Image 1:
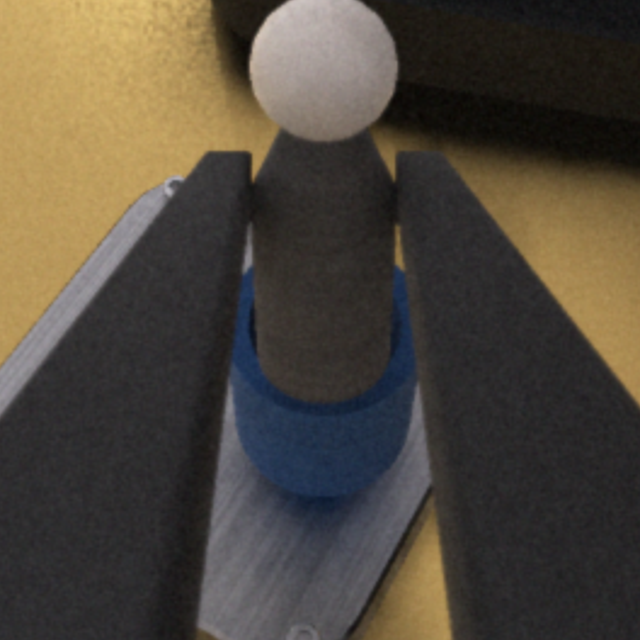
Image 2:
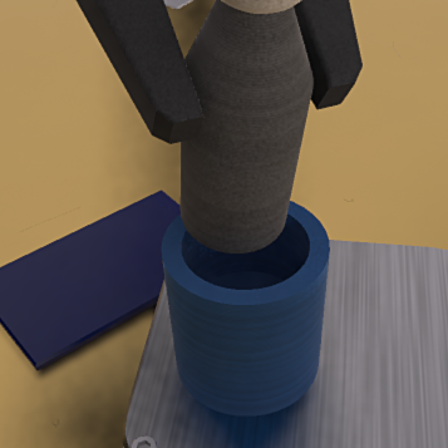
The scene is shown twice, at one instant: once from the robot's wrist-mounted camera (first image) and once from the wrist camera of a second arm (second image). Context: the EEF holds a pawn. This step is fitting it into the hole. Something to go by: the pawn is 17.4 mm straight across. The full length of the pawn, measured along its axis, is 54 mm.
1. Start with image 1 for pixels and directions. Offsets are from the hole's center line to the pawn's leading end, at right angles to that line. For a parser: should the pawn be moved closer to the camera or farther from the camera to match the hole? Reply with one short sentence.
It should be moved farther from the camera.
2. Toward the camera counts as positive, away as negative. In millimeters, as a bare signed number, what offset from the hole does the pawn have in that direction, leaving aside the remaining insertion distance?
5.5
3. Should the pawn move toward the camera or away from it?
away
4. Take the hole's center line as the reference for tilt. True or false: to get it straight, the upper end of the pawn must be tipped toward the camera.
True
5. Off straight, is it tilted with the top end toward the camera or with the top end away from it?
Top away
